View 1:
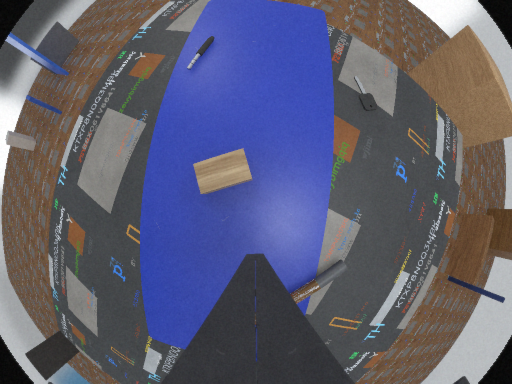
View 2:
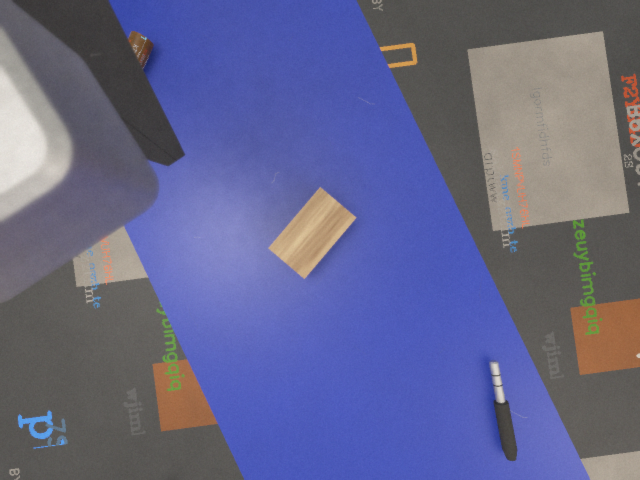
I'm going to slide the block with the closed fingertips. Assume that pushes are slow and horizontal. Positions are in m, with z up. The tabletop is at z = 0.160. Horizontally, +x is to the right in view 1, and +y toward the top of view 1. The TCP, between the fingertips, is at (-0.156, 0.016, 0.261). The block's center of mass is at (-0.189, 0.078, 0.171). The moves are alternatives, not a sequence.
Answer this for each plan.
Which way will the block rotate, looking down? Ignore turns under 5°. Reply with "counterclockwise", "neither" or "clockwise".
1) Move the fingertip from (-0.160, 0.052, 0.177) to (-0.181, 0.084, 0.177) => counterclockwise
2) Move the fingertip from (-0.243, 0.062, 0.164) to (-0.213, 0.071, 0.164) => neither
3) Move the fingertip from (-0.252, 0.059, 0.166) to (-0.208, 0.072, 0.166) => neither
